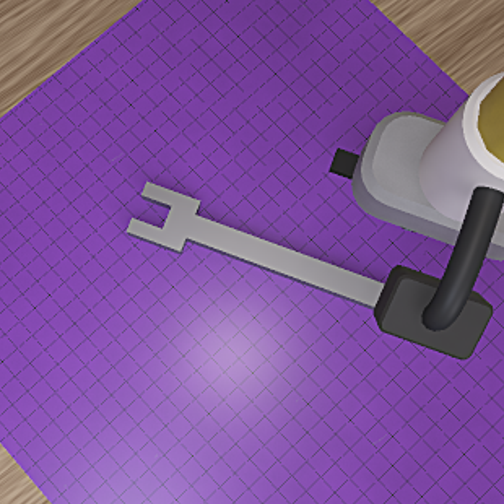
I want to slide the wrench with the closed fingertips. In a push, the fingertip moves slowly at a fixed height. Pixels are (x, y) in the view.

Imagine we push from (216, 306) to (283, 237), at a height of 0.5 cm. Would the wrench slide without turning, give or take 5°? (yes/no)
yes
